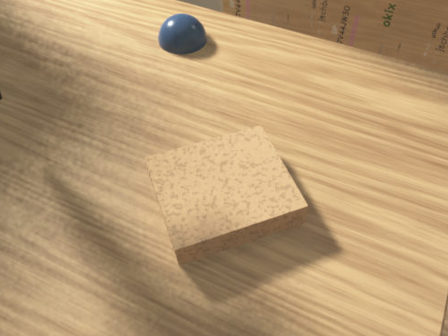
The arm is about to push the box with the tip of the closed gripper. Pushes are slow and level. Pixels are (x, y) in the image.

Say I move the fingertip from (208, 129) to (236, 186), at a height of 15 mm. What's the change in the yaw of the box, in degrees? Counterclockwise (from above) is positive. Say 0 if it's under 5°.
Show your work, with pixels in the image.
In the image, it goes mostly down.
The center of mass is at (223, 189).
The push's line passes right of the center of mass.
Pushing down, right of the center of mass, turns it clockwise.
Answer: -13
